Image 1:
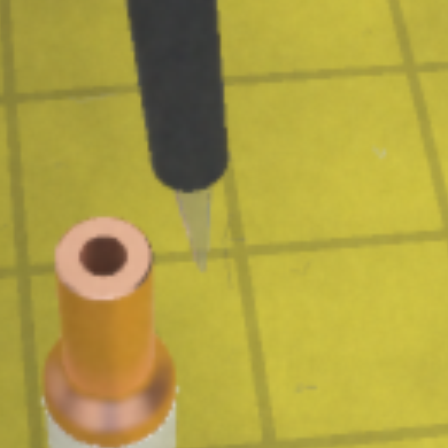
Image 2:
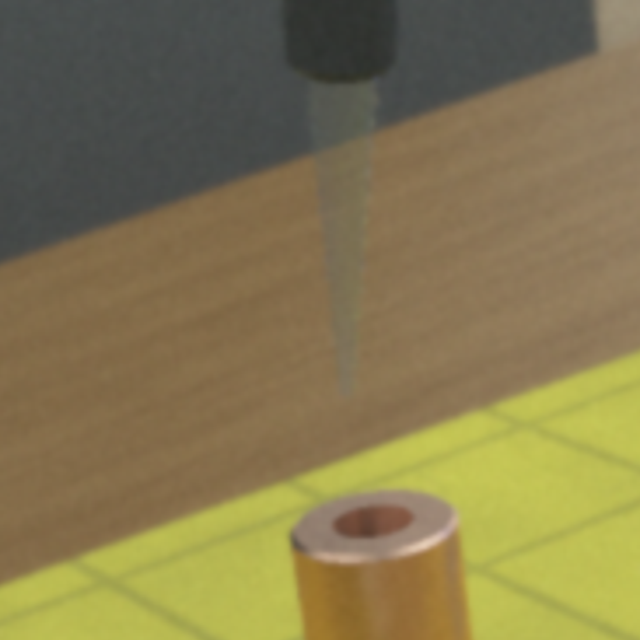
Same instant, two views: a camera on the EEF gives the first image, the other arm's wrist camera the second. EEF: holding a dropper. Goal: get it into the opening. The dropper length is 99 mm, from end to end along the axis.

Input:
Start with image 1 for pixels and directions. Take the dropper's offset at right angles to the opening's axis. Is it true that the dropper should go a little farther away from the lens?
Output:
Yes
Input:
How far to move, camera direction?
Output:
5 mm away from the camera.
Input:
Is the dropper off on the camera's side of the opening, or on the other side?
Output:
the camera's side
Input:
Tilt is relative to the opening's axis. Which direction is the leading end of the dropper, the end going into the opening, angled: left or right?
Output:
right
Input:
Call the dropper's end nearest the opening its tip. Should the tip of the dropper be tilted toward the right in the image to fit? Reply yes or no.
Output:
no
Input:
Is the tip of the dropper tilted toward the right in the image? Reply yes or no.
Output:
yes
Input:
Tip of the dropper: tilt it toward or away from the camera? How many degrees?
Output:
Toward, 4.9°
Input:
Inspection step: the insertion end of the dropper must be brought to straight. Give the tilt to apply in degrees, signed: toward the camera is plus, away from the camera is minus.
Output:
4.9°
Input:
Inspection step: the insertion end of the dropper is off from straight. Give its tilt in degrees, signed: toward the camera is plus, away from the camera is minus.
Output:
-4.9°
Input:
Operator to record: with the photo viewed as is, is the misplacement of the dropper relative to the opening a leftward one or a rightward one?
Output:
Rightward
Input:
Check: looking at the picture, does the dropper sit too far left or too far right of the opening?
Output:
Too far right
